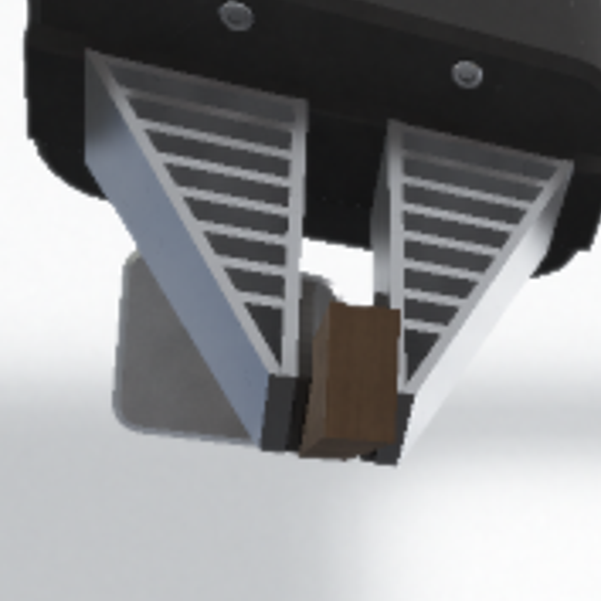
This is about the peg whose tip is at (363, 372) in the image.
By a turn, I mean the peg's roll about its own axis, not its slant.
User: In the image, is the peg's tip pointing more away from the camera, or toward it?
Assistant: Toward

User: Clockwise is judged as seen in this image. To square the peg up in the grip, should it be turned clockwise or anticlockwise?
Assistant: Clockwise
